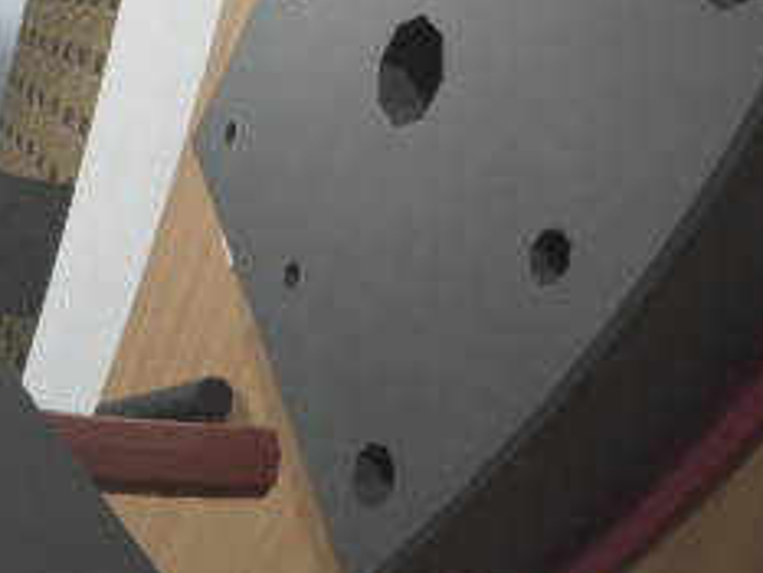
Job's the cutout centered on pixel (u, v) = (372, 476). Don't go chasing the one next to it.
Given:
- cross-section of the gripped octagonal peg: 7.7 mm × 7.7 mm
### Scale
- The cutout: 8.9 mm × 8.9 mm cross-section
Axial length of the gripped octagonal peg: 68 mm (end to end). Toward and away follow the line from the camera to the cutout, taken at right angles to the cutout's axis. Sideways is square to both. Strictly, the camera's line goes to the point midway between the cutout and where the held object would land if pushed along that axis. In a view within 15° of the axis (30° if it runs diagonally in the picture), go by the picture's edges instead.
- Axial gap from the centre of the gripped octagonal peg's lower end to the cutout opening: 25 mm

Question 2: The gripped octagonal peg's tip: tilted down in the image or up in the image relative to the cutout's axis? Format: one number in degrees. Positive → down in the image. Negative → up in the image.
1
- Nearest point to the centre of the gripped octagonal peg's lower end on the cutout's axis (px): [196, 480]
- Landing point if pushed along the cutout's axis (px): [448, 453]
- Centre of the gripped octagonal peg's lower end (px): [263, 462]

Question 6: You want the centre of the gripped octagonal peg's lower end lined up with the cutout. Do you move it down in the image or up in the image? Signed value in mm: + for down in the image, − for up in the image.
2

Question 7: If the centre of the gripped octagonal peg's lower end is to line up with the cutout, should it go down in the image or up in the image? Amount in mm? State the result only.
Down, 2 mm

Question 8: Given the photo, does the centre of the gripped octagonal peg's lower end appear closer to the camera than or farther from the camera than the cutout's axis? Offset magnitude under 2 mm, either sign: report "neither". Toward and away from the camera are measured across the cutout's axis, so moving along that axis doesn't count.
Closer
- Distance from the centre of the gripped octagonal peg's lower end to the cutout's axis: 15 mm
